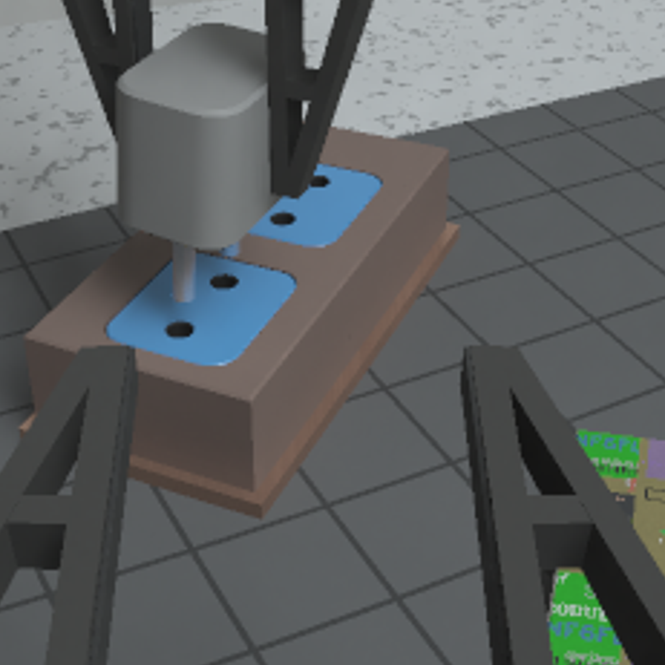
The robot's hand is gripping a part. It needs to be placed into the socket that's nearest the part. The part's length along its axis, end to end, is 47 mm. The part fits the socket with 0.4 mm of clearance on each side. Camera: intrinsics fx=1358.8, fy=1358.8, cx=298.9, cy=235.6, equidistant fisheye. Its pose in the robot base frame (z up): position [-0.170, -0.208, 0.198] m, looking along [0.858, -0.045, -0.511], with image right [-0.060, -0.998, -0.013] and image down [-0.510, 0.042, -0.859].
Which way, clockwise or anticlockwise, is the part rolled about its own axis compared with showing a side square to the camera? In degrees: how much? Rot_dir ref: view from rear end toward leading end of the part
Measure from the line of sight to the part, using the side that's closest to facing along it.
28° clockwise
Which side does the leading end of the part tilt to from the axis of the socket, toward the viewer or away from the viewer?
Away
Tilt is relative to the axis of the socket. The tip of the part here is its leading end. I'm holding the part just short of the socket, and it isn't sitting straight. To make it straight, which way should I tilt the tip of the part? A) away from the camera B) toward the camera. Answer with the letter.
B
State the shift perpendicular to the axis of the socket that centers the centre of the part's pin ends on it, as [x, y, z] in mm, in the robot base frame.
[-2.0, 1.2, 0.0]
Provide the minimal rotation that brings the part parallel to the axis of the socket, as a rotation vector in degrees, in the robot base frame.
[-4, 2, 0]
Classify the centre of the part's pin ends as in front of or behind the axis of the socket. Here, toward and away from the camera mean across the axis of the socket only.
Behind
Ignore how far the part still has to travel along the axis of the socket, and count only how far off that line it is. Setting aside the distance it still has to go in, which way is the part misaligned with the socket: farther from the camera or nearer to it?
Farther
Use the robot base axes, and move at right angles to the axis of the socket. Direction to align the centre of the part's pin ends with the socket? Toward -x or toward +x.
-x
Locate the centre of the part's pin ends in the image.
[206, 275]
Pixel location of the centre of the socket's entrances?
[202, 305]
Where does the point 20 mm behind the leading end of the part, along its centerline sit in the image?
[209, 189]
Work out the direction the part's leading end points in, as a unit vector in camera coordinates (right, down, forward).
[-0.06, 0.84, 0.54]
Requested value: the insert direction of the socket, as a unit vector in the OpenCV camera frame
[0.01, 0.86, 0.51]
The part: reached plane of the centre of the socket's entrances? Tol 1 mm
No
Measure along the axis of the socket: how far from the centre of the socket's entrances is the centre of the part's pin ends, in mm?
5.9 mm
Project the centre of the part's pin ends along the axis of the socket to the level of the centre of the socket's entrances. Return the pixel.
[208, 299]
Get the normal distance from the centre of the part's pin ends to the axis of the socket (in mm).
2.3
